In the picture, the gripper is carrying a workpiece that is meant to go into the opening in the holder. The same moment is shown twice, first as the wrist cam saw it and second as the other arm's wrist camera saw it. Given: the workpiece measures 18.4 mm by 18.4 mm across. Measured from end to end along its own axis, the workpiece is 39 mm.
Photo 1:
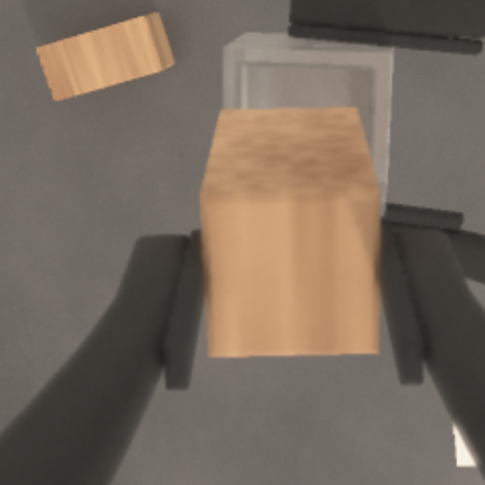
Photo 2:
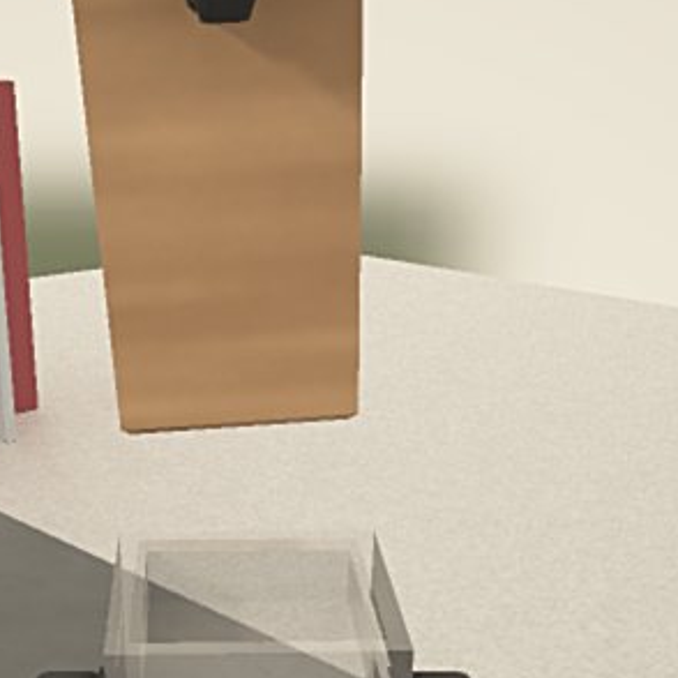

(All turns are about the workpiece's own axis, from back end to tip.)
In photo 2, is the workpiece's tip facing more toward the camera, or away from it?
Away

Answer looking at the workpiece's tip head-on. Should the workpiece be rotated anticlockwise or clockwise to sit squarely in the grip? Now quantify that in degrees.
0°
